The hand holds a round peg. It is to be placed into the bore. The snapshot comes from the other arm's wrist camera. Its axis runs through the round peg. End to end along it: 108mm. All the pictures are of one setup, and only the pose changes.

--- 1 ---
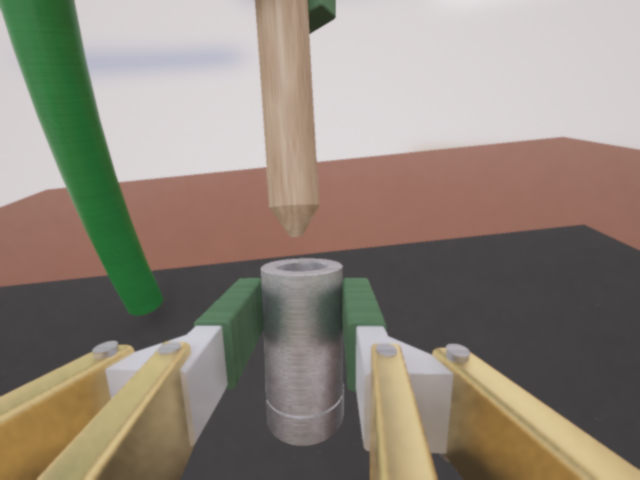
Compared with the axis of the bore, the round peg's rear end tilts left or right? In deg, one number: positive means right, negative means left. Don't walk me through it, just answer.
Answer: -2.3

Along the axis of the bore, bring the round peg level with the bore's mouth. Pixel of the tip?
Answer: [297, 264]

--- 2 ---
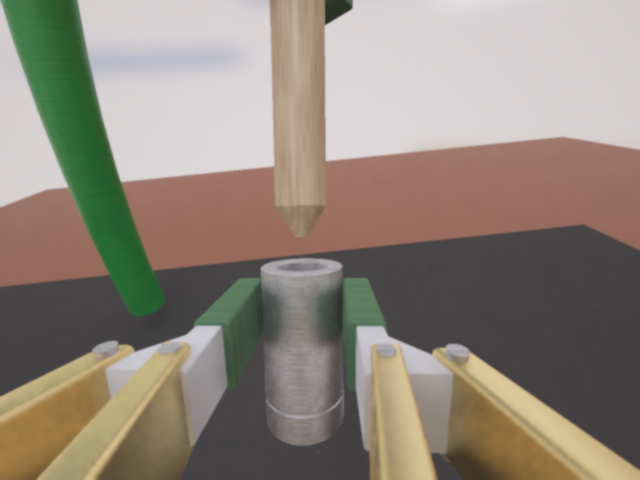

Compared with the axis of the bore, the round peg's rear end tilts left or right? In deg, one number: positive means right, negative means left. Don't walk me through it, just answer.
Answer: 0.3

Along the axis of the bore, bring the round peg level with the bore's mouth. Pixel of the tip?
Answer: [302, 265]

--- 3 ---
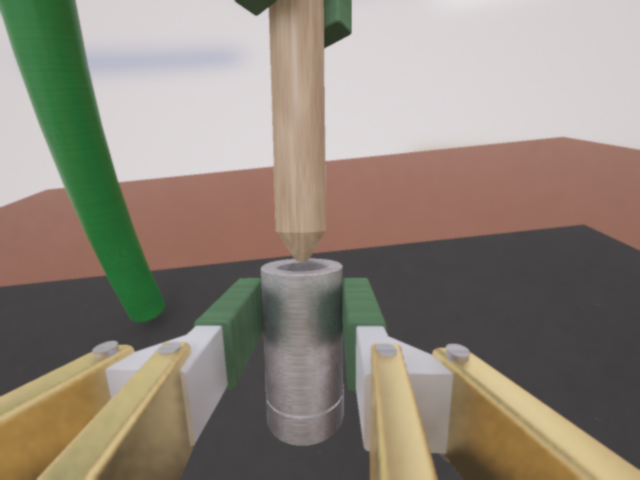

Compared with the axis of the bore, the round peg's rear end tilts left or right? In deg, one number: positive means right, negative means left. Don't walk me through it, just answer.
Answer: 0.0

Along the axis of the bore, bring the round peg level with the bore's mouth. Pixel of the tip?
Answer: [302, 265]

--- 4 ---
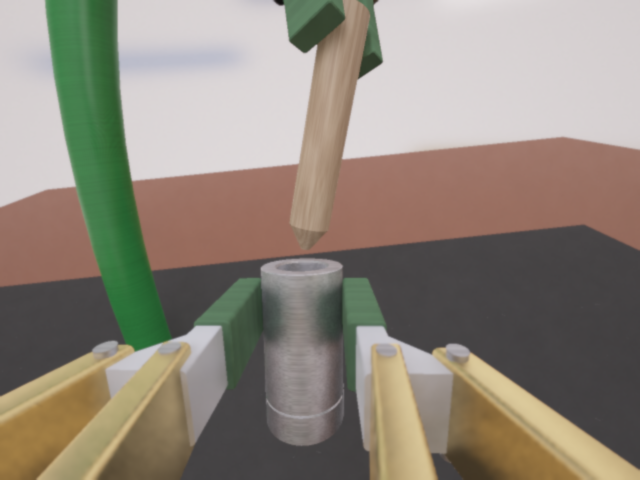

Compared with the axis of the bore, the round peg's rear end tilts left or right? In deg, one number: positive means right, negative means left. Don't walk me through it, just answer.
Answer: 10.6

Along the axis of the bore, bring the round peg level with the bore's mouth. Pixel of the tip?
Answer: [305, 253]

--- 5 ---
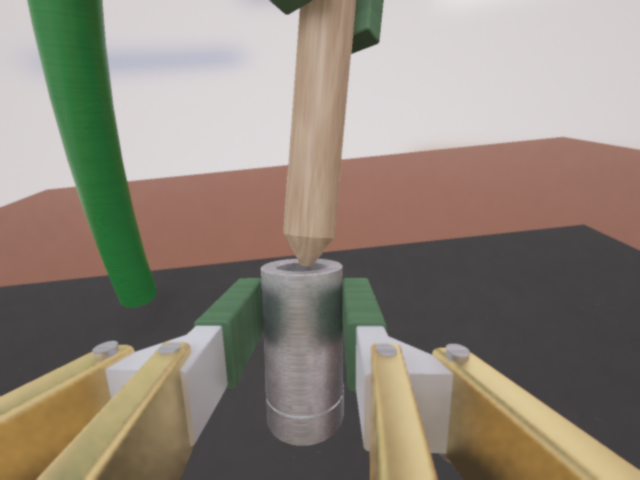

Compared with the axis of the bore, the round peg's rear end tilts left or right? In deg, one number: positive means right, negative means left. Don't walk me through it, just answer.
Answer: 5.8

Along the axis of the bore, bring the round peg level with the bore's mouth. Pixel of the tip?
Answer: [306, 266]
